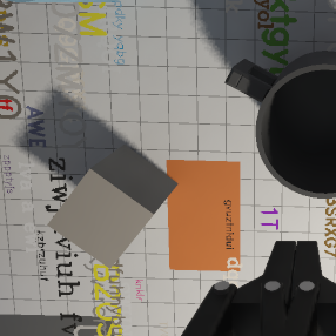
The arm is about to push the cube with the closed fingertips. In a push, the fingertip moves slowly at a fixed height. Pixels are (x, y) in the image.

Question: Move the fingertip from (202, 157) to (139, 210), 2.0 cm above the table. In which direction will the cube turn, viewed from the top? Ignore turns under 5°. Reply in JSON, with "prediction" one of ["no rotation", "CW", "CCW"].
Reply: {"prediction": "CW"}
